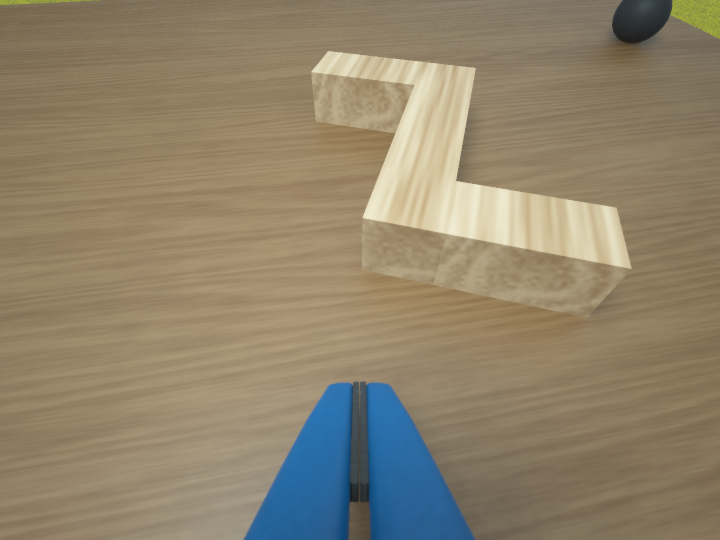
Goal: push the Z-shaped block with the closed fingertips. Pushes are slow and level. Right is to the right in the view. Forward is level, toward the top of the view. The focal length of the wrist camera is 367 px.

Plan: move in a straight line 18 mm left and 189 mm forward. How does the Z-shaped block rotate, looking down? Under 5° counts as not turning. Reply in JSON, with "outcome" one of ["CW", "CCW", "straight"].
{"outcome": "CW"}

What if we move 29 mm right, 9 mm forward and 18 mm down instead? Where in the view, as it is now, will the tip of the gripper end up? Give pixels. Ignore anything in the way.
(449, 381)

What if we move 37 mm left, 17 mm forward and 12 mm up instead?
(222, 310)
